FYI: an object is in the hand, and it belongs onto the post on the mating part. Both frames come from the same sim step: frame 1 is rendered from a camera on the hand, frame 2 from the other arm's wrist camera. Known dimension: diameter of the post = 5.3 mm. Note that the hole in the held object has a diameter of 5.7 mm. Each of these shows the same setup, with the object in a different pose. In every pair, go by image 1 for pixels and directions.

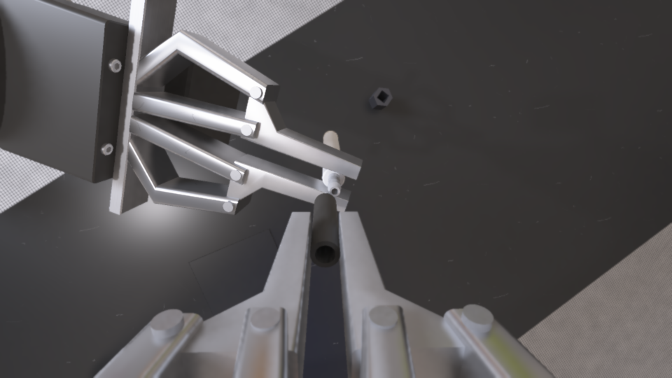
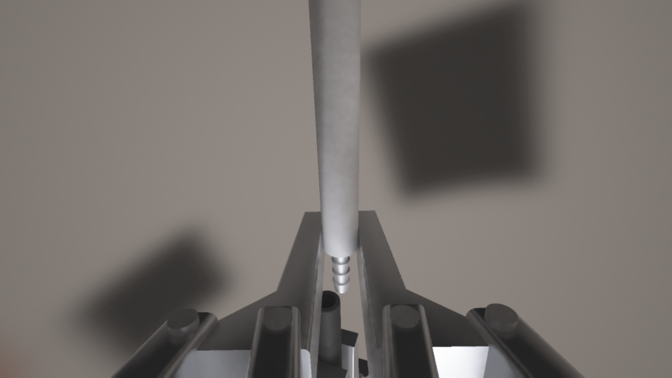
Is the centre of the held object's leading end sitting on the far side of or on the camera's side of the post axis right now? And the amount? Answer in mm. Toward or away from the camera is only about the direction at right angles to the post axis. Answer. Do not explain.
3.5 mm to the far side
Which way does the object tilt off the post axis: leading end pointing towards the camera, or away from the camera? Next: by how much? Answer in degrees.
0°
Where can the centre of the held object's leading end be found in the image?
(325, 203)
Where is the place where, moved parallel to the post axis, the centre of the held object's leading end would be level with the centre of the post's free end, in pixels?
(325, 200)

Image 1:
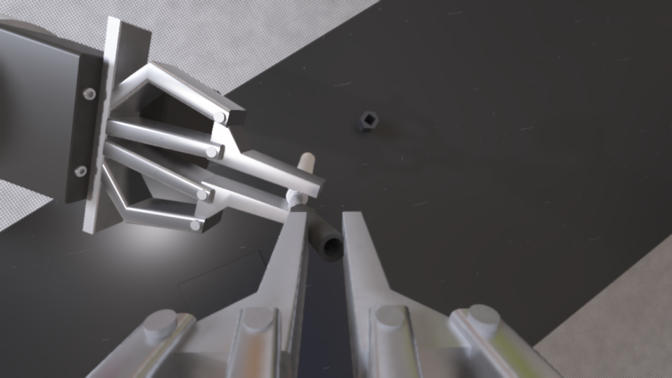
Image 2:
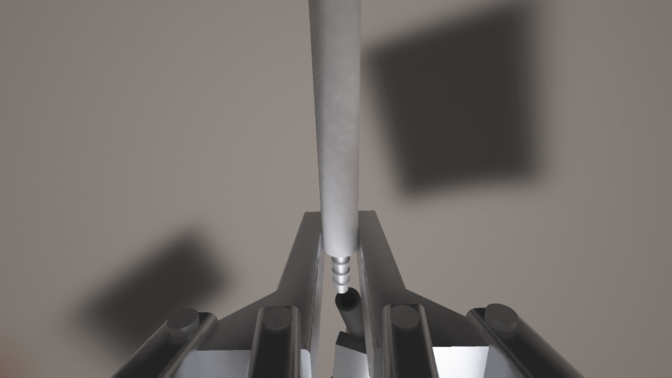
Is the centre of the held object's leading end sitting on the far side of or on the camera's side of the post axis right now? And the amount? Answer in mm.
1.7 mm to the camera's side
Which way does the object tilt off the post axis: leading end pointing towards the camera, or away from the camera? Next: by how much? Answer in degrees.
10° away
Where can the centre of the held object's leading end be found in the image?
(300, 214)
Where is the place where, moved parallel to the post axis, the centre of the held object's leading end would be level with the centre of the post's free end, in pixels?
(301, 207)

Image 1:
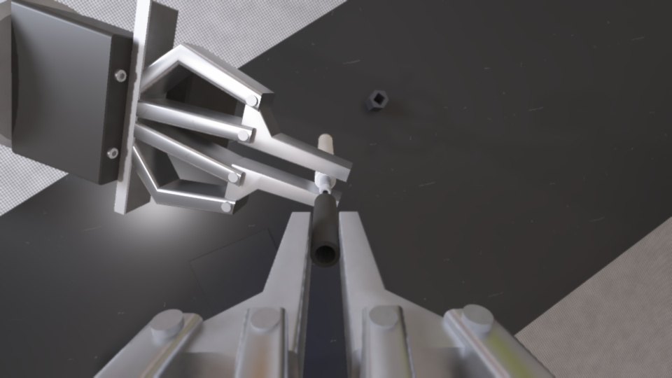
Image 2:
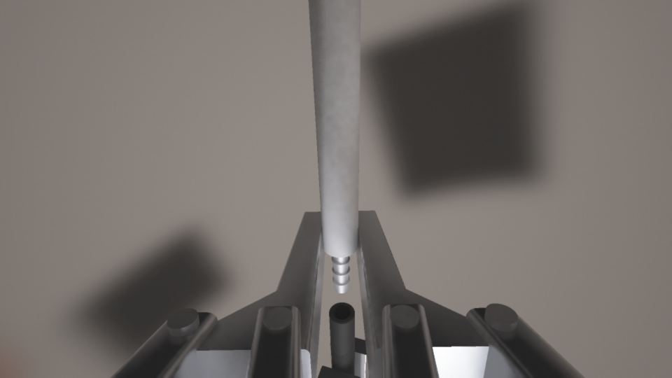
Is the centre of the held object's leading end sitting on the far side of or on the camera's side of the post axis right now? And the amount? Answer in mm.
0.0 mm
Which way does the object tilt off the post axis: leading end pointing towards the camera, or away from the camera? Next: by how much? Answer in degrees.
0°
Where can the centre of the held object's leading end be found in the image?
(325, 203)
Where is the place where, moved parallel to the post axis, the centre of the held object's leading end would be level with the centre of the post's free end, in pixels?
(325, 192)

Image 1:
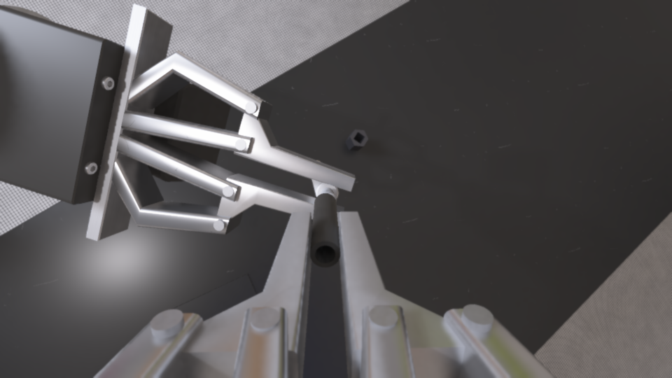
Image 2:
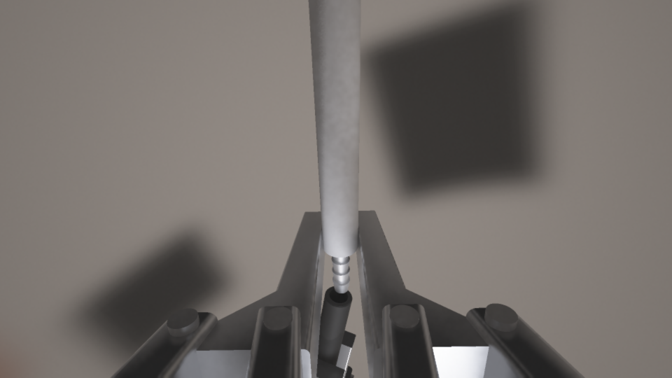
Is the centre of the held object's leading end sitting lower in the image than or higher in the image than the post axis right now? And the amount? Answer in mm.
0.1 mm lower
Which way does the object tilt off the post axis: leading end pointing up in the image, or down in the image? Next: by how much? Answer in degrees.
9° up
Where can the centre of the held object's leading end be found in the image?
(325, 203)
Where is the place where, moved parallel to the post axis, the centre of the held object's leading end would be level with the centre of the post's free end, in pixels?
(325, 202)

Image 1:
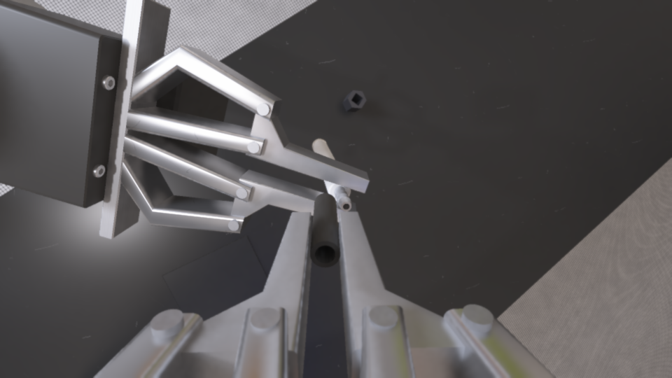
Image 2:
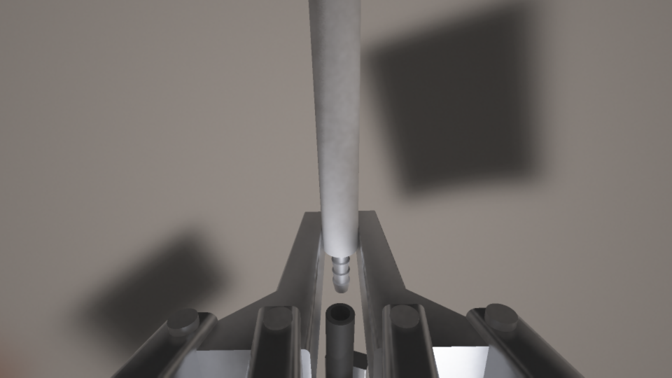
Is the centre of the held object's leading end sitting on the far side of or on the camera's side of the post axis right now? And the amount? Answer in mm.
4.8 mm to the camera's side
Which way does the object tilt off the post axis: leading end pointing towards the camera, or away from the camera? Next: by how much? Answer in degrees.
2° away
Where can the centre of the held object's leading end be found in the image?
(325, 203)
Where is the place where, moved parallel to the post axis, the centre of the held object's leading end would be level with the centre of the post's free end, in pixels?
(325, 202)

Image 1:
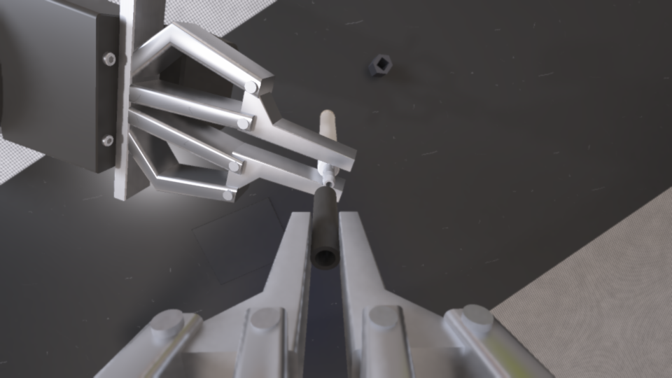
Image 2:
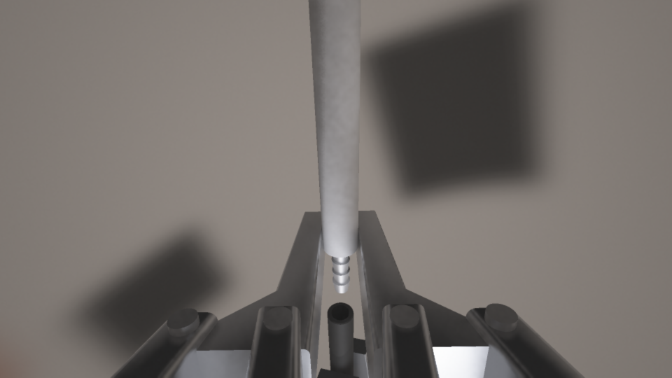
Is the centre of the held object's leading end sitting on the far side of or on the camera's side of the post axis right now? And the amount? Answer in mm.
0.0 mm
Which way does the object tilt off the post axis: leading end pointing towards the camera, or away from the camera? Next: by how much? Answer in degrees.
0°
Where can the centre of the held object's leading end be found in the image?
(325, 195)
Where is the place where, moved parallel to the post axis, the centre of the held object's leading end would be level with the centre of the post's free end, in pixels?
(325, 184)
